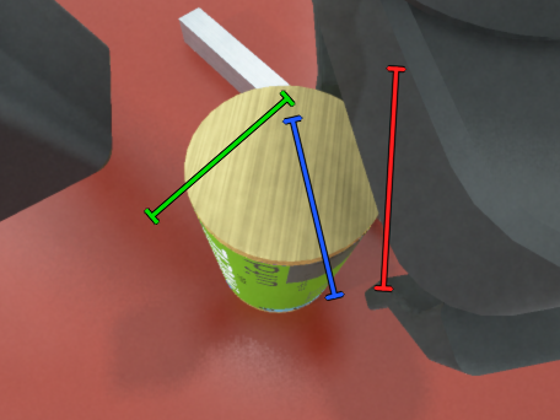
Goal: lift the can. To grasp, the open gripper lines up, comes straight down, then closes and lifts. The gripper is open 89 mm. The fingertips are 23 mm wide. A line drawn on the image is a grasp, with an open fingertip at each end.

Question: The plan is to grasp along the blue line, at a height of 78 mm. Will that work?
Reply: Yes
